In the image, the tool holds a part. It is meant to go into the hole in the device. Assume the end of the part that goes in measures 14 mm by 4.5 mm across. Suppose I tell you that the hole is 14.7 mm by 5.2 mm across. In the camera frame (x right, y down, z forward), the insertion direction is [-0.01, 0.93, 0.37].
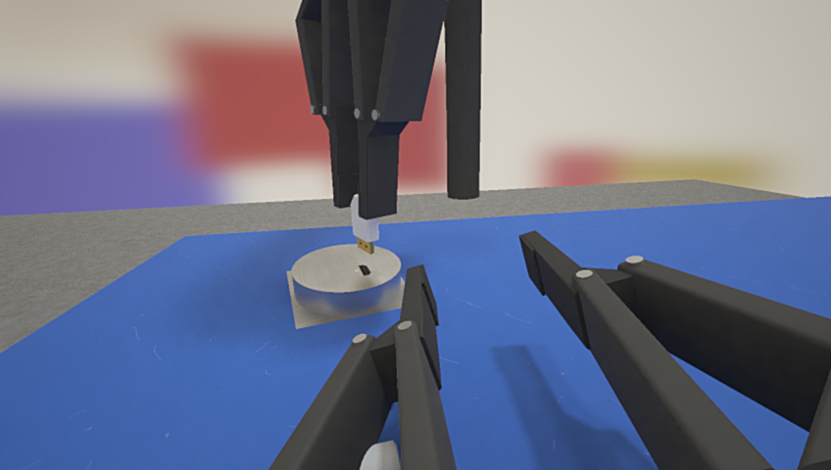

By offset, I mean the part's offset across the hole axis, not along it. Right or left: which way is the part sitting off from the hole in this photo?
right

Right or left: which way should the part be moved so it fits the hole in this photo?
left

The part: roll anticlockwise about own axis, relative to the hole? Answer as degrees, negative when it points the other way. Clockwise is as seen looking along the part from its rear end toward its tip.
20

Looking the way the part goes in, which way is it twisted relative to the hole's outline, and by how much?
Counterclockwise, 20°

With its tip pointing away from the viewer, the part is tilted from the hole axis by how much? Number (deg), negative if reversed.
2
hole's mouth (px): (364, 269)
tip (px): (367, 249)
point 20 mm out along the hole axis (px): (363, 239)
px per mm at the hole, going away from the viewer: 0.7
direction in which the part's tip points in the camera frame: [0.02, 0.91, 0.41]
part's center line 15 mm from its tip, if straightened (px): (366, 227)
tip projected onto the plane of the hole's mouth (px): (367, 266)
